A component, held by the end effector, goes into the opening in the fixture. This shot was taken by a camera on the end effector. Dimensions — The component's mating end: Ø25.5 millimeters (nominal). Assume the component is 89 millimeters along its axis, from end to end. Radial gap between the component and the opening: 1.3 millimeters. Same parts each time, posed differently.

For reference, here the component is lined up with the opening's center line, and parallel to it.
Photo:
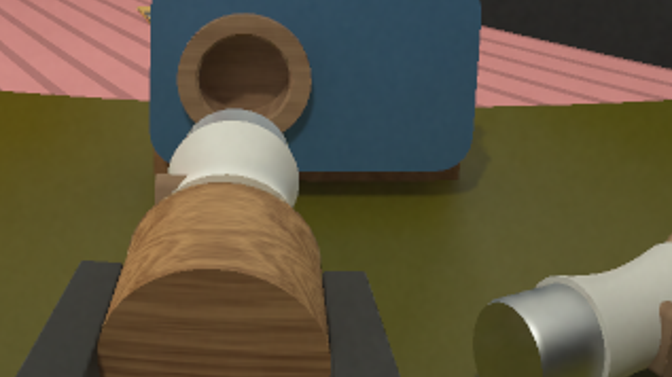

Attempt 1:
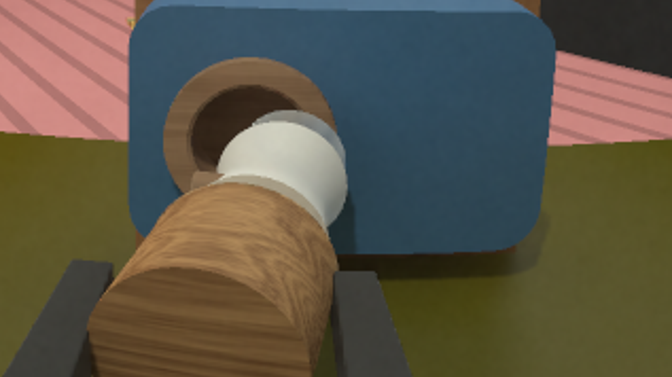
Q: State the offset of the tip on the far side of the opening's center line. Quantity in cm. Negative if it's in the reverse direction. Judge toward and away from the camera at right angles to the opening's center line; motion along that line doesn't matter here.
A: 0.25
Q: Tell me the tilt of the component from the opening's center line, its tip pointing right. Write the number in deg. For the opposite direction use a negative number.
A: 10
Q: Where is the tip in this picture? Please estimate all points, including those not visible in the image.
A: (291,159)
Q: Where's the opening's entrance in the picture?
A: (250,144)

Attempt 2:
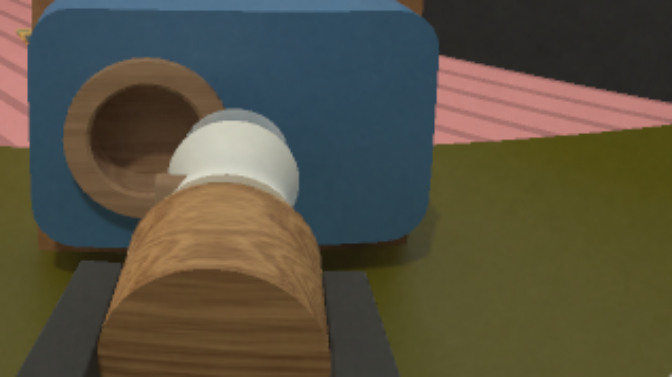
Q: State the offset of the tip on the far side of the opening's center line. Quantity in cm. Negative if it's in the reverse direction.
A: 0.30
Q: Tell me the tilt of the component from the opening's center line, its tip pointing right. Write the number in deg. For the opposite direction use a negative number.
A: 7
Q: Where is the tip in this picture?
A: (235,158)
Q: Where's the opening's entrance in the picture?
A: (147,142)

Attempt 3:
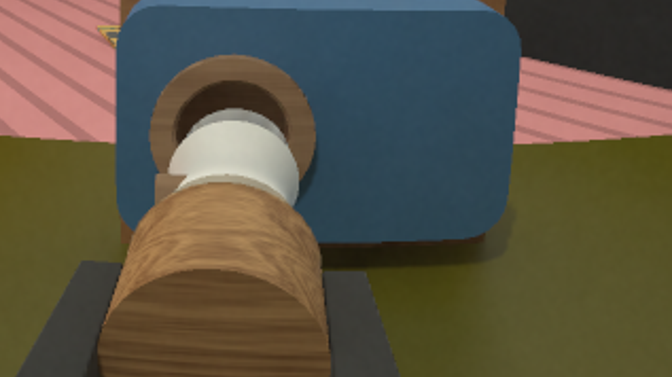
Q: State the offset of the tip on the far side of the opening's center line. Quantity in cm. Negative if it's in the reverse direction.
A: 0.05
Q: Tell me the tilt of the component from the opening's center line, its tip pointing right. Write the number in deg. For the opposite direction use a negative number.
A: 3
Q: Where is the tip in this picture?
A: (235,158)
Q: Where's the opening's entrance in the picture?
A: (232,137)

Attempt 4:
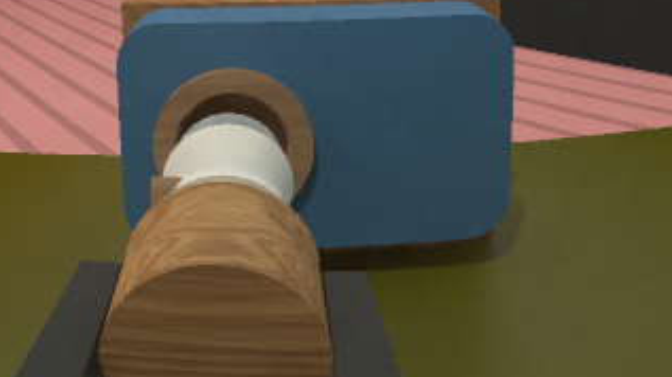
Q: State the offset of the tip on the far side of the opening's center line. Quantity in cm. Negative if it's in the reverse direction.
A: -0.30
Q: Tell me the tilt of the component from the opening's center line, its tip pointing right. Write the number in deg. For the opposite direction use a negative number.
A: -1
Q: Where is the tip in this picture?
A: (229,163)
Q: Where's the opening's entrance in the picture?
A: (233,148)

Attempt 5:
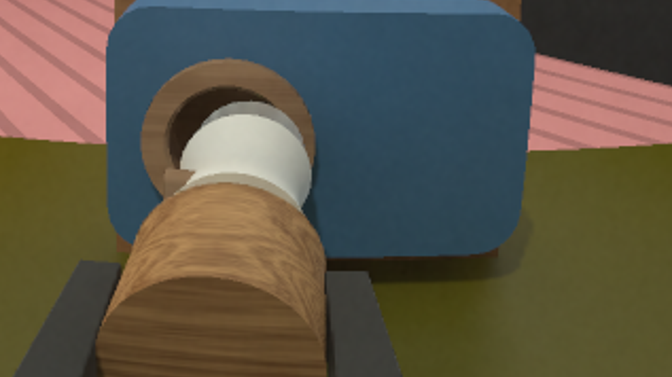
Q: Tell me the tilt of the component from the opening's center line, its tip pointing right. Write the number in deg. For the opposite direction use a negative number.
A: 2
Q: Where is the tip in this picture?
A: (249,150)
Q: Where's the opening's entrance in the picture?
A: (227,146)
